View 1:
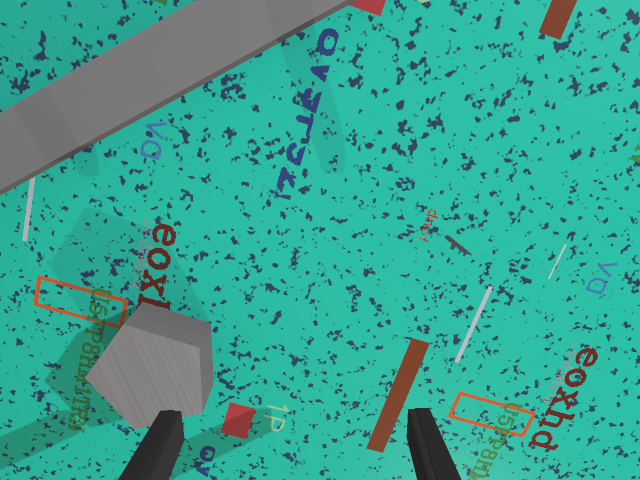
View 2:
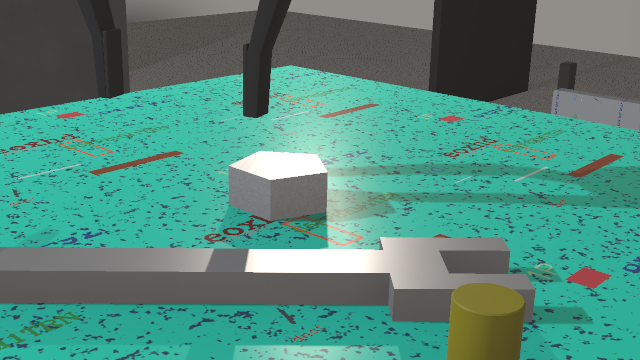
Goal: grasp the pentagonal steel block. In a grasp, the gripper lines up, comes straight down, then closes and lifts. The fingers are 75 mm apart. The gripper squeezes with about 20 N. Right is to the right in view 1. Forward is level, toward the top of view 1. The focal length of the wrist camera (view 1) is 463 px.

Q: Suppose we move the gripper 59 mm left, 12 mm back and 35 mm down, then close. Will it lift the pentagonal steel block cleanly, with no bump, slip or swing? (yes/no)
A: yes

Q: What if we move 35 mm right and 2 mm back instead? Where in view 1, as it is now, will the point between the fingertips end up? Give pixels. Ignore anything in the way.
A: [398, 428]
